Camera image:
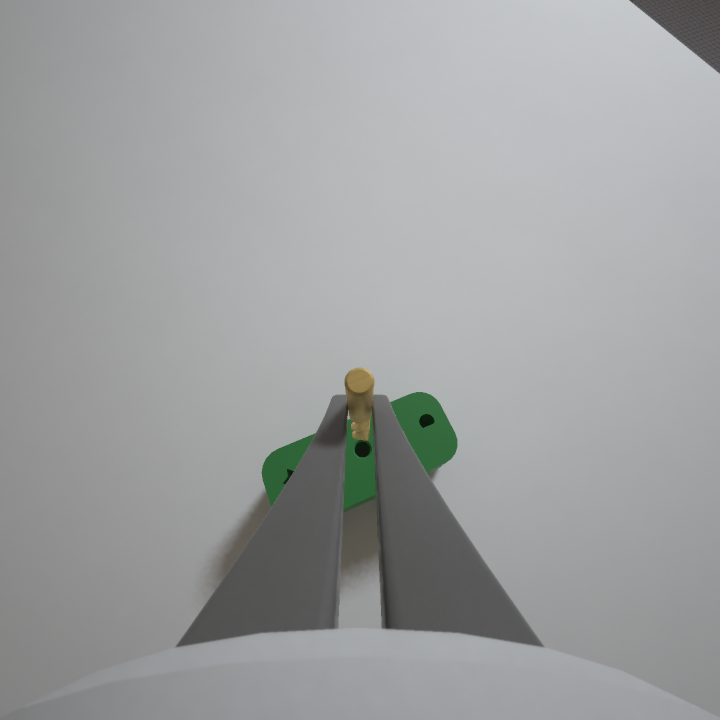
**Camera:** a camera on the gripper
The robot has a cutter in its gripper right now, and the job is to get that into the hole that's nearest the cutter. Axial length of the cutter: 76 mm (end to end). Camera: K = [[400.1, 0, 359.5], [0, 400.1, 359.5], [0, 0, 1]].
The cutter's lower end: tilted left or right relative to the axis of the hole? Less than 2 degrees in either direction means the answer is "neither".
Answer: neither
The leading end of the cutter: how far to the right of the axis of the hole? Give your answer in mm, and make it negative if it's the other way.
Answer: -1
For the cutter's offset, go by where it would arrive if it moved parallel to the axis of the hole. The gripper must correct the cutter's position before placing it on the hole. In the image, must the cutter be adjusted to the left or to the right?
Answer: To the right
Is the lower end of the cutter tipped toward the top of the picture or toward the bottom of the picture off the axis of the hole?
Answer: up
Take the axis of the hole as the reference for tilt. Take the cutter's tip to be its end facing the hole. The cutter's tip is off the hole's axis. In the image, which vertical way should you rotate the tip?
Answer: Down
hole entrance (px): (362, 449)
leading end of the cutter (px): (360, 435)
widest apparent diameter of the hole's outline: 16 px
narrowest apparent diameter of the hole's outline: 16 px
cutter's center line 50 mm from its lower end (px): (360, 406)
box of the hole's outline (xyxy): [354, 441, 370, 457]
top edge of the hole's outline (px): (362, 441)
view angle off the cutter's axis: 9 degrees
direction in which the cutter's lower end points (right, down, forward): [0.01, 0.34, 0.94]
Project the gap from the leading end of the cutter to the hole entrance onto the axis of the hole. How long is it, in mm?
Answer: Hard to tell from nearly end-on: roughly 33 to 54 mm. A look from the side would settle it.
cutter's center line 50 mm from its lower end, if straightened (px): (360, 400)
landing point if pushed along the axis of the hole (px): (360, 450)
